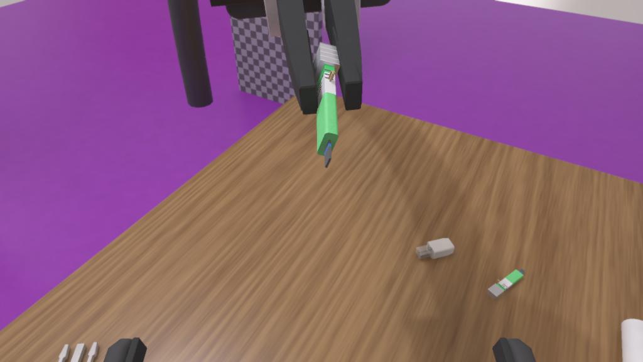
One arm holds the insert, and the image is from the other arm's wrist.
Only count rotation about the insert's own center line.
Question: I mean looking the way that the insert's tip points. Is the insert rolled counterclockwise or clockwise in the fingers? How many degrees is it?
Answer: counterclockwise, 20°
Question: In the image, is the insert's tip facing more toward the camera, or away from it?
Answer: toward
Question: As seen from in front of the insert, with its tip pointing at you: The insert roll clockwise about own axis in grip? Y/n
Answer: yes
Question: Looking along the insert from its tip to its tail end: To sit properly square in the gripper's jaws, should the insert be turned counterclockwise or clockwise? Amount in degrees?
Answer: counterclockwise, 20°
